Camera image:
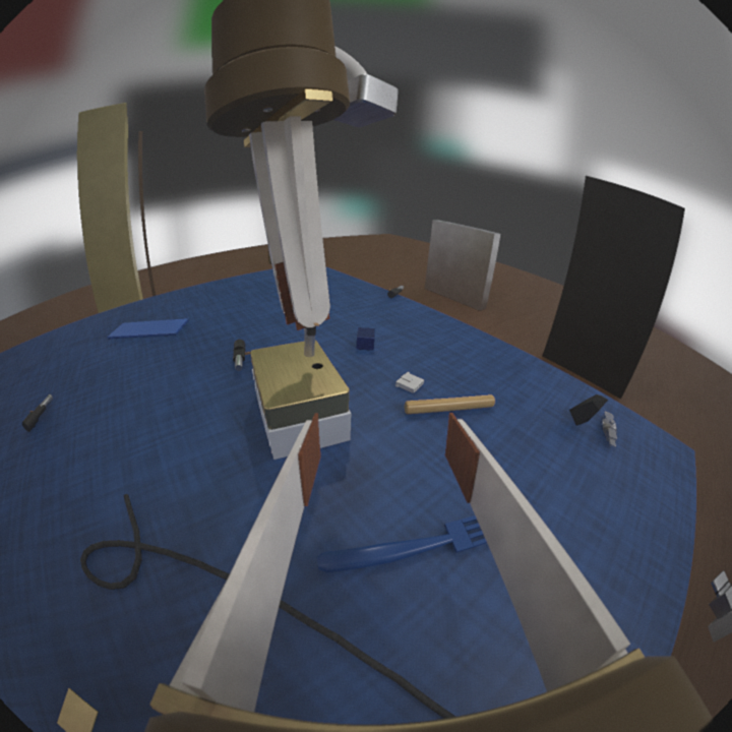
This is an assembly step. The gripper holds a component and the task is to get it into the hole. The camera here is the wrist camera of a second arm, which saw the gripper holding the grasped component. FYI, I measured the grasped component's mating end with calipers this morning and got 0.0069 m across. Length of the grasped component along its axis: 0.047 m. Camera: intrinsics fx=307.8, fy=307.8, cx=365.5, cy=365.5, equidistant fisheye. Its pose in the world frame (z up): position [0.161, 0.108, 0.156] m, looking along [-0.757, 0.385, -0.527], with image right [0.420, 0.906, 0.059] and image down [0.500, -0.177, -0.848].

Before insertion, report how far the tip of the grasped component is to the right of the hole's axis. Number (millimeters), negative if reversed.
-5.3
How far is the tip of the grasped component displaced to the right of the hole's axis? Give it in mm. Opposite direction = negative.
-5.3
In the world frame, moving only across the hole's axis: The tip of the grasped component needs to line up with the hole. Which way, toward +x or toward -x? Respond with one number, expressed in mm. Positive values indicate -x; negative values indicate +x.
1.6
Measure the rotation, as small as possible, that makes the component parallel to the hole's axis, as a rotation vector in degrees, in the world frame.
[5, 4, 0]
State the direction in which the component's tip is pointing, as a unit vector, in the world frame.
[0.07, -0.08, -0.99]
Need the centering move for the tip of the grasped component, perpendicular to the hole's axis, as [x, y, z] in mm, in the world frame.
[-1.6, 5.9, 0.0]
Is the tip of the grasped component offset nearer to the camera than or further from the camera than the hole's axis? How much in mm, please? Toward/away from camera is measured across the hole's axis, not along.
Nearer, 3.1 mm
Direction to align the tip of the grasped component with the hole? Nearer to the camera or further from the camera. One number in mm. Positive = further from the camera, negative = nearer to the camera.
3.1
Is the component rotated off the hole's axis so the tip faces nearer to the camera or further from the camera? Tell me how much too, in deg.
Nearer, 5 degrees
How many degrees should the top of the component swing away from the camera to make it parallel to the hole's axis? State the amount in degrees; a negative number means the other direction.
-5
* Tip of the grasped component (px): (309, 355)
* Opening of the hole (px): (317, 366)
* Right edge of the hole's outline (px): (322, 365)
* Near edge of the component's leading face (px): (309, 357)
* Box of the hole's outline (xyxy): [312, 363, 322, 369]
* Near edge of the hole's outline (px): (317, 369)
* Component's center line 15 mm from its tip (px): (309, 333)
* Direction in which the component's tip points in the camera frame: [-0.10, 0.89, 0.44]
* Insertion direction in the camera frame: [-0.06, 0.85, 0.53]
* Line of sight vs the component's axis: 65 degrees
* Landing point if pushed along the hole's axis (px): (309, 368)
